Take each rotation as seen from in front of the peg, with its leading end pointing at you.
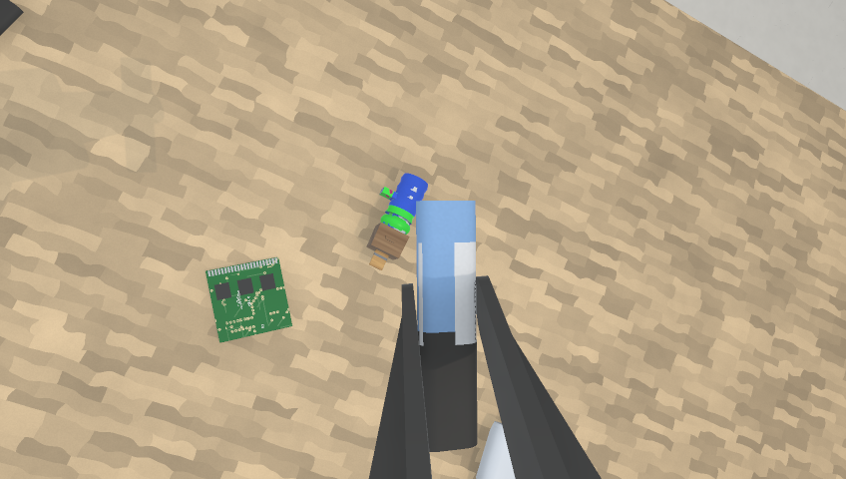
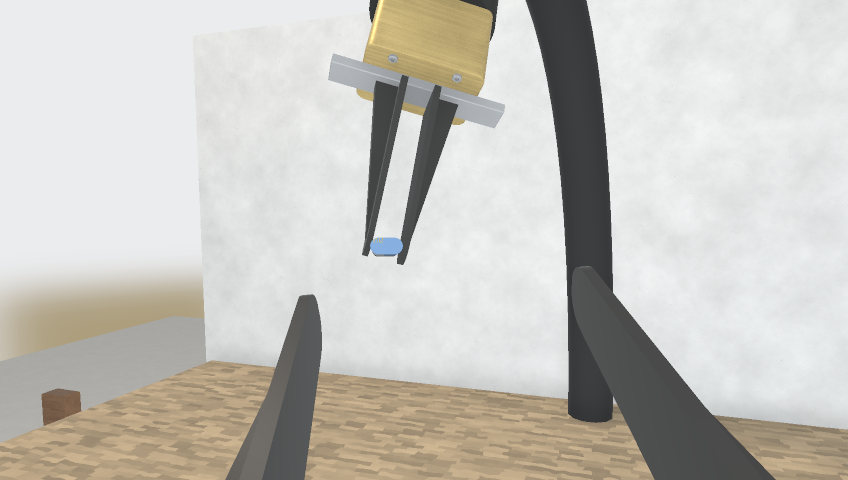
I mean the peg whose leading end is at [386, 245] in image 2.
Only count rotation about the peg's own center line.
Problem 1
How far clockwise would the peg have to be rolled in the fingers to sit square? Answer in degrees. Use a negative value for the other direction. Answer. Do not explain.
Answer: 14

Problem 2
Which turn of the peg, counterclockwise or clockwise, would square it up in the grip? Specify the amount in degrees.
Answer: 14° clockwise

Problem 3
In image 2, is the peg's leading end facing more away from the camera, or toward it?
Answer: toward
